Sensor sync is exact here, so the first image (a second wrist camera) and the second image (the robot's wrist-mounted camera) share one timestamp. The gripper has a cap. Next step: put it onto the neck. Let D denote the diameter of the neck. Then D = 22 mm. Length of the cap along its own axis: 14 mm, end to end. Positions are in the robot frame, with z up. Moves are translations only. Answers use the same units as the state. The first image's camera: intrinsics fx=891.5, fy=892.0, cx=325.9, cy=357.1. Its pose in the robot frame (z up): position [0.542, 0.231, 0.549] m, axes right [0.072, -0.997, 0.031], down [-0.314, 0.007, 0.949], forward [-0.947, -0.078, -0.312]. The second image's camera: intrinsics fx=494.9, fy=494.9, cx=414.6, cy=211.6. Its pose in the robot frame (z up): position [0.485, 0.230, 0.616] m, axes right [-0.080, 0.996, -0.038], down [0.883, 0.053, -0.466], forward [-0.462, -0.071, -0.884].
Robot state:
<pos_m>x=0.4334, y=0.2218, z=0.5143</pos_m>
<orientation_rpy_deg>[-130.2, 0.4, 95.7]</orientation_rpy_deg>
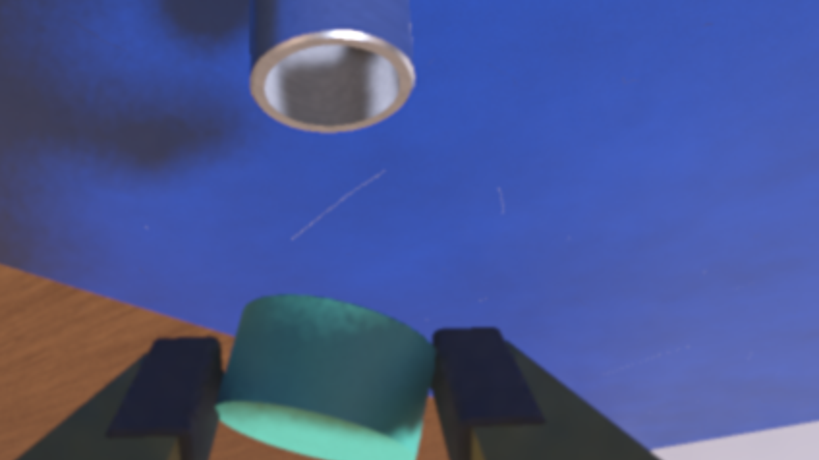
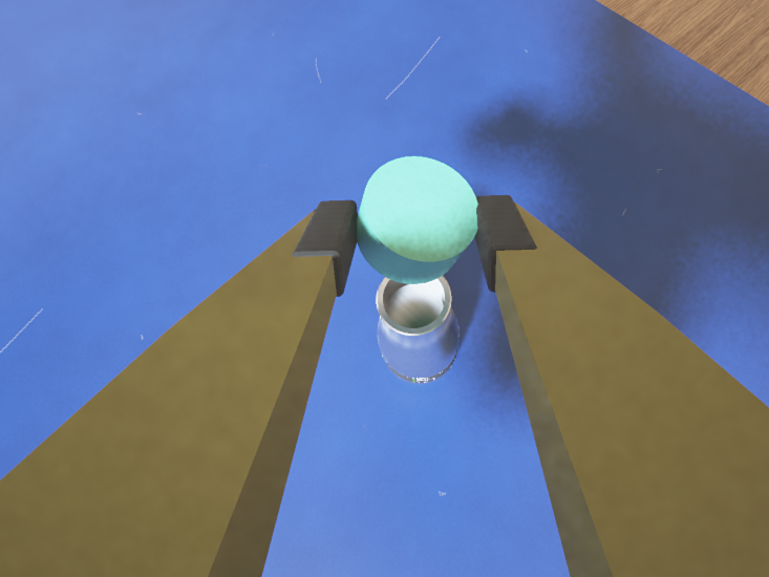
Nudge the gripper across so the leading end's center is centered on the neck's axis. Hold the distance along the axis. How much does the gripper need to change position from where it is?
x=0.0048, y=0.0001, z=0.0000
